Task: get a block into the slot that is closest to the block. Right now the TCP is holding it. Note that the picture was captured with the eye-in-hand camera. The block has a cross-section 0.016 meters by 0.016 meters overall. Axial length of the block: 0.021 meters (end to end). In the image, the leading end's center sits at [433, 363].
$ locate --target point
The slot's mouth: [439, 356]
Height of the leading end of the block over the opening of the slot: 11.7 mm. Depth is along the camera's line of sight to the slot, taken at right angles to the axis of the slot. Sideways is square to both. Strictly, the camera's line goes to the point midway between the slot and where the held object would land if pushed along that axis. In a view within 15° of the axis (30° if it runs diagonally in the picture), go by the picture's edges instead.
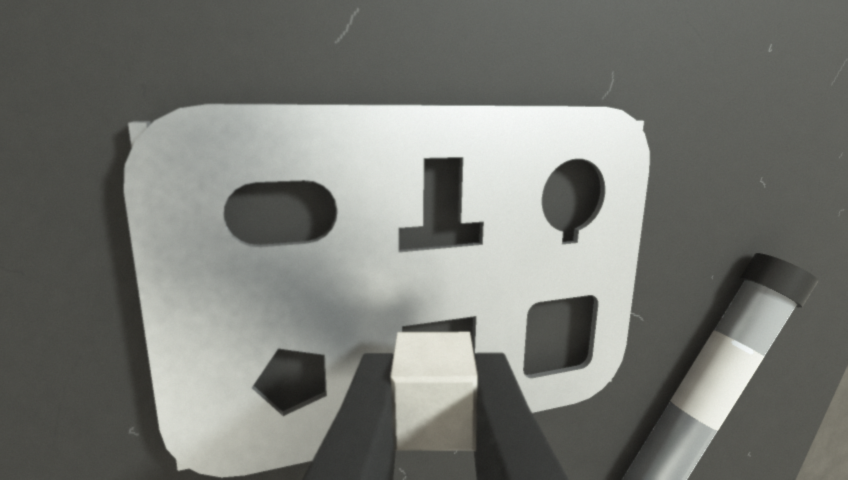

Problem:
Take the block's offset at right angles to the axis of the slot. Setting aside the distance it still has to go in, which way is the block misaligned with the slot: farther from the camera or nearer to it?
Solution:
Nearer

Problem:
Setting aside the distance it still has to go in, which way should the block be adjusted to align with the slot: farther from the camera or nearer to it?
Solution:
Farther

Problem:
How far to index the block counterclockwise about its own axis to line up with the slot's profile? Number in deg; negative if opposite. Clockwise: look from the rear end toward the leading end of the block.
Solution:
-1

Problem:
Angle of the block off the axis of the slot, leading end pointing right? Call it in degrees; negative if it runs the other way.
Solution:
+16

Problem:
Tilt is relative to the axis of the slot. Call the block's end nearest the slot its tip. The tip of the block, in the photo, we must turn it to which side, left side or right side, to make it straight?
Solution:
left

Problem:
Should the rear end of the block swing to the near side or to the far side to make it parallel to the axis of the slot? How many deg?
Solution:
far side, 12 degrees

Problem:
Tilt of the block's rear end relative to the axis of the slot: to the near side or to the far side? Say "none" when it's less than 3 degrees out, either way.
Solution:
near side

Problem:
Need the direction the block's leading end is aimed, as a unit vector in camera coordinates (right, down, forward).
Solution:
[0.01, -0.25, 0.97]

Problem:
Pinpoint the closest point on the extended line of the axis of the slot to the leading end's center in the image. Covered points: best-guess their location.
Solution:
[457, 380]

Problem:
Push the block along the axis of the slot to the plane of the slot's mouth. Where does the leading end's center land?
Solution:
[417, 340]

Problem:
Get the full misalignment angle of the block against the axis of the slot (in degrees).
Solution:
20 degrees
